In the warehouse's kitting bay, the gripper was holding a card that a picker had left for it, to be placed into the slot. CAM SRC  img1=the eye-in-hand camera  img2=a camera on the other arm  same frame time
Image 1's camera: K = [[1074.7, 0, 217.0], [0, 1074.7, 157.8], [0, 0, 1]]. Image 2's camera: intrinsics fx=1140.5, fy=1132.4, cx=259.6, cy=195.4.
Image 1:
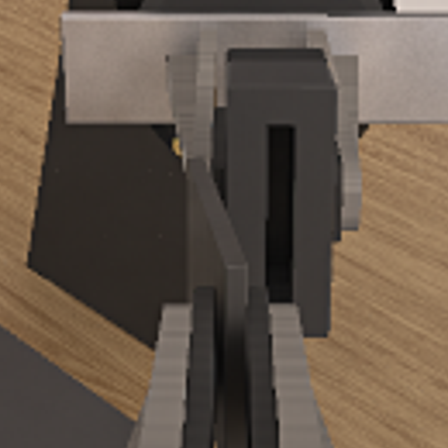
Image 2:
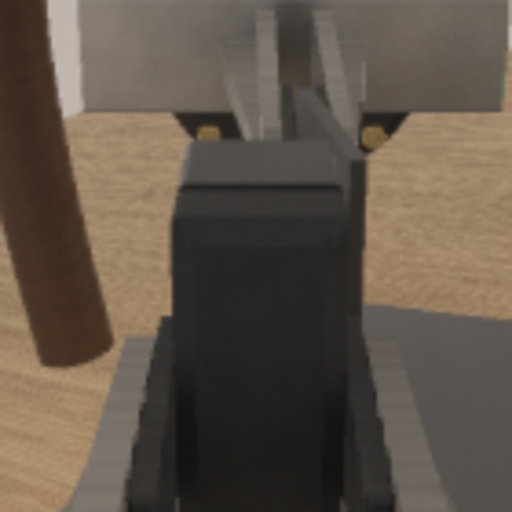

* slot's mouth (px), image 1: (279, 217)
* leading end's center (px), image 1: (196, 249)
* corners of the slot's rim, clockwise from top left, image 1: (267, 126), (295, 126), (291, 303), (265, 303)
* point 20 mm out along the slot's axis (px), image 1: (286, 282)
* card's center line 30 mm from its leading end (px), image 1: (233, 370)
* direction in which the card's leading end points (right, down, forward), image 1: [-0.14, -0.31, 0.94]
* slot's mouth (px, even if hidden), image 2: (260, 305)
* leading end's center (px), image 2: (355, 260)
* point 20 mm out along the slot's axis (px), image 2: (260, 235)
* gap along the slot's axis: 11.4 mm
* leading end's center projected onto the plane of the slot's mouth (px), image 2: (364, 302)
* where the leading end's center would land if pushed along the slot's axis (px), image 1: (198, 214)
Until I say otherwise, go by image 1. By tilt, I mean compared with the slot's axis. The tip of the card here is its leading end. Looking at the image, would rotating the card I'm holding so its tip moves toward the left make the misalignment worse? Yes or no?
Yes
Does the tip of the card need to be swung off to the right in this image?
Yes.
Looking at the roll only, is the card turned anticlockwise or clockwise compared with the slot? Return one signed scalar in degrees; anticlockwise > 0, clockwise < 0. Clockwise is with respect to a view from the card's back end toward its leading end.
0.0
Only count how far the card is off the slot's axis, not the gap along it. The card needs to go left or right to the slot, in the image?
Right
